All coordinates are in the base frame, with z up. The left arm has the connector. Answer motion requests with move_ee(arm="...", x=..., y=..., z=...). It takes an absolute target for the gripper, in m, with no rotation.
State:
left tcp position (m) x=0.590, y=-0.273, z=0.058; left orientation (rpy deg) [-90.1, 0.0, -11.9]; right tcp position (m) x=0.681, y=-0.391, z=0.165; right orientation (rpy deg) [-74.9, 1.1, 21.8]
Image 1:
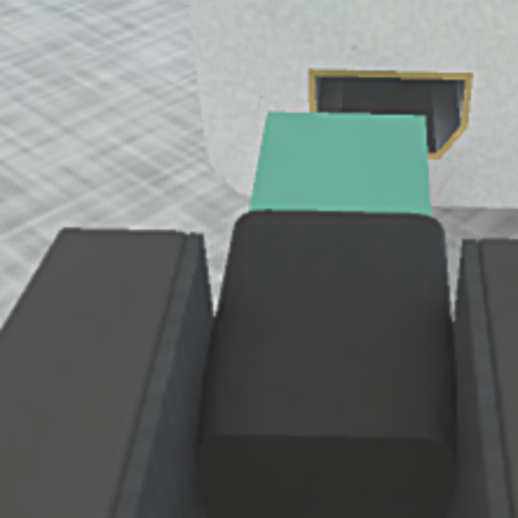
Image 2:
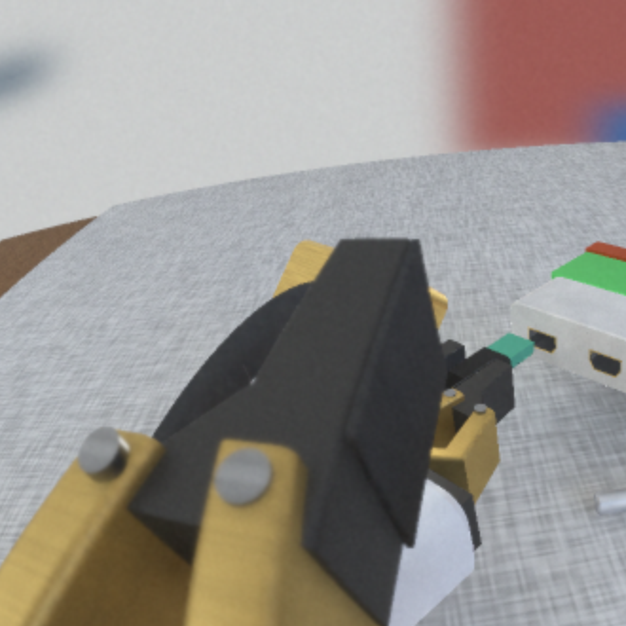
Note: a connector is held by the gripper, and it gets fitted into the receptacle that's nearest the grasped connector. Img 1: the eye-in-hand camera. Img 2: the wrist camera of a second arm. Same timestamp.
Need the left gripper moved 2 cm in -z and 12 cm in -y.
move_ee(arm="left", x=0.590, y=-0.393, z=0.038)
